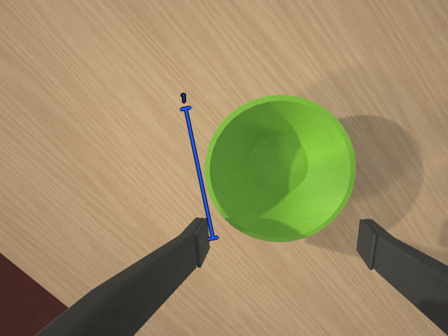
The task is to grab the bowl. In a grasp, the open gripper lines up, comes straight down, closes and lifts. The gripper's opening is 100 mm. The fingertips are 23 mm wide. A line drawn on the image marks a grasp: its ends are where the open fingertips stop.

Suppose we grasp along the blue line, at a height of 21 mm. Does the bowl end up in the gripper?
No
